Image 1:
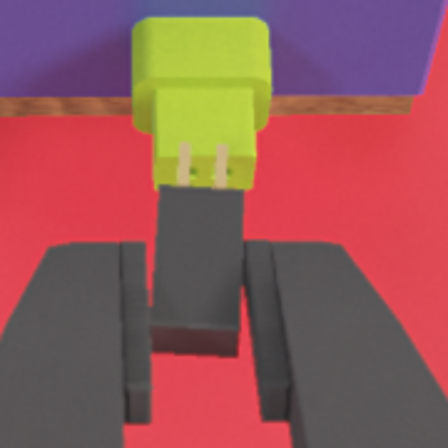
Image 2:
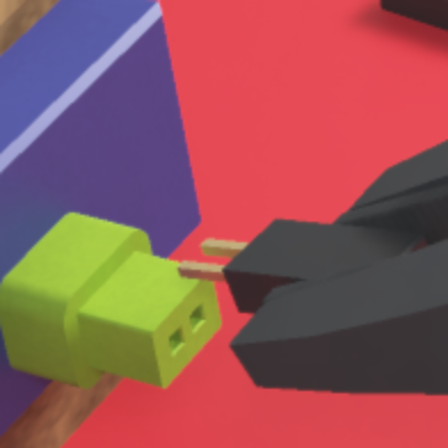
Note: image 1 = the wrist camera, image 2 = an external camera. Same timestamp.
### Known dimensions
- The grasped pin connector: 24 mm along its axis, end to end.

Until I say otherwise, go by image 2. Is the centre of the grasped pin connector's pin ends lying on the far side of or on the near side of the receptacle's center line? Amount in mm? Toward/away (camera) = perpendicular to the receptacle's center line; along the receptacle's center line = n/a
6.8 mm to the near side

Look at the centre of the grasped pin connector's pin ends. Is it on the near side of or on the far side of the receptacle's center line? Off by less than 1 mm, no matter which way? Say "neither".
Near side

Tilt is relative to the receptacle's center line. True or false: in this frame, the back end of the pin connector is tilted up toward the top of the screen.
True

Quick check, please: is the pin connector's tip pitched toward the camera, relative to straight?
No

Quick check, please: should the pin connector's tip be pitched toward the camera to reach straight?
Yes
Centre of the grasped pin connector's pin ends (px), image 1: (203, 147)
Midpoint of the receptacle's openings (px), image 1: (204, 173)
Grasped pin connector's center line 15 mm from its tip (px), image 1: (197, 264)
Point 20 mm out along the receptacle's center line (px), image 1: (211, 351)
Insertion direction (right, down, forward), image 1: [-0.03, -0.88, 0.47]
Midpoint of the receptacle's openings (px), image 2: (187, 329)
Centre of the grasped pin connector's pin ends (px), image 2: (193, 257)
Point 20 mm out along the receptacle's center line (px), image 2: (379, 381)
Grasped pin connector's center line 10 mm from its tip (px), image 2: (280, 267)
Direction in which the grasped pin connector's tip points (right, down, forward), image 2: [-0.80, -0.12, 0.59]
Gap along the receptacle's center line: 2.8 mm
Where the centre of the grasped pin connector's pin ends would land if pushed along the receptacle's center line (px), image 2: (167, 251)
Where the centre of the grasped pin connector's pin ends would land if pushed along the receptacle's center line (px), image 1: (202, 122)

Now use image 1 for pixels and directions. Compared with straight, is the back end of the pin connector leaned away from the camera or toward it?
Toward the camera

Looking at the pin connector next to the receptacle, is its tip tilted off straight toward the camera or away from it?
Its tip is tilted off away from the camera.
